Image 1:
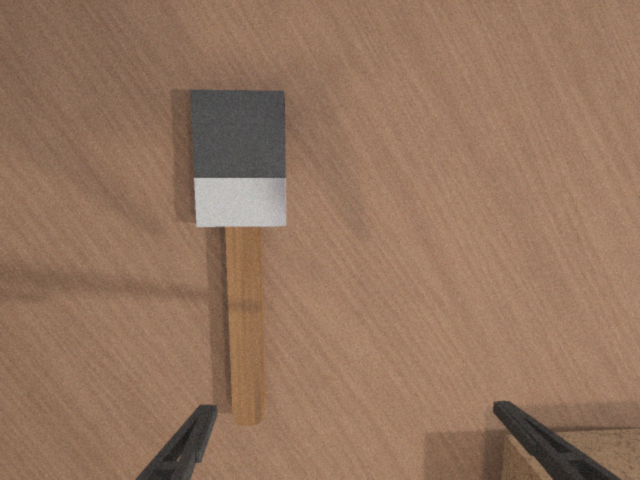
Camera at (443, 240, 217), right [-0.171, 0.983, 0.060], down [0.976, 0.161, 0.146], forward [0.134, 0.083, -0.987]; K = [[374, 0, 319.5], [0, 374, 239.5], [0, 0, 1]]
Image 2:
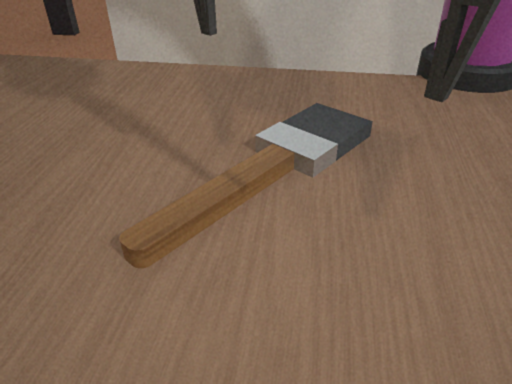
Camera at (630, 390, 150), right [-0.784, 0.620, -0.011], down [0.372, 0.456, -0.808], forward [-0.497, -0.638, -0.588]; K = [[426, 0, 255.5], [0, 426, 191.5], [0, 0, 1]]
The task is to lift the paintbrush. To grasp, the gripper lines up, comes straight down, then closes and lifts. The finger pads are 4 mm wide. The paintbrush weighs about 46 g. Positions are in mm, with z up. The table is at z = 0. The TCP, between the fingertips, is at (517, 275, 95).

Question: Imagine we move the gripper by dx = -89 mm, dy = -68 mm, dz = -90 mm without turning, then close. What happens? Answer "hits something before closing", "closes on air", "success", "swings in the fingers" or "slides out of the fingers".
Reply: success

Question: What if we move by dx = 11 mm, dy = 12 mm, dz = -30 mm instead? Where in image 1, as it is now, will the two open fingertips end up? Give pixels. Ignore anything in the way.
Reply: (257, 395) and (477, 393)

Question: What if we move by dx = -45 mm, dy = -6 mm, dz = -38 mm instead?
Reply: (235, 261) and (459, 264)

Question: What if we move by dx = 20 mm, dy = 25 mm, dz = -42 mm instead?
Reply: (284, 403) and (487, 400)

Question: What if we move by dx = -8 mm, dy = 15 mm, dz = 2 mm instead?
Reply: (262, 397) and (538, 394)

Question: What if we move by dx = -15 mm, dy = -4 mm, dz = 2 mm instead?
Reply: (209, 370) and (494, 368)

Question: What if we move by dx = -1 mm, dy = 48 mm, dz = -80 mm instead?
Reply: (331, 335) and (500, 335)

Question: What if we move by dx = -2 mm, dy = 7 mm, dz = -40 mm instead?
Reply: (251, 354) and (462, 353)

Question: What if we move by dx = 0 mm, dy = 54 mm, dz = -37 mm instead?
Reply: (353, 376) and (560, 374)
